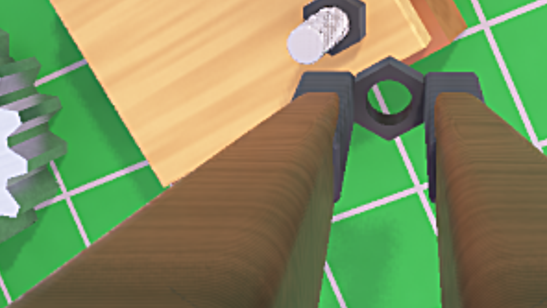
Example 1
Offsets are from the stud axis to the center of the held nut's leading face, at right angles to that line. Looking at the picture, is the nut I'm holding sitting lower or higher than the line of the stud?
lower
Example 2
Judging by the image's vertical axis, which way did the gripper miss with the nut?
Down
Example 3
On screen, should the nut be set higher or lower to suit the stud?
higher
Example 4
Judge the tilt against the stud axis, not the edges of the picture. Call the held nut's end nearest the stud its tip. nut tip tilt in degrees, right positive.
-10
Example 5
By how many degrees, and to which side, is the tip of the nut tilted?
10° to the left
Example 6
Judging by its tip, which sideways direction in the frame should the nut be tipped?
Right
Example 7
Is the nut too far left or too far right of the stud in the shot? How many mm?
Right, 13.8 mm
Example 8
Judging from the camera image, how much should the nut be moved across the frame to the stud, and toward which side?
13.8 mm toward the left
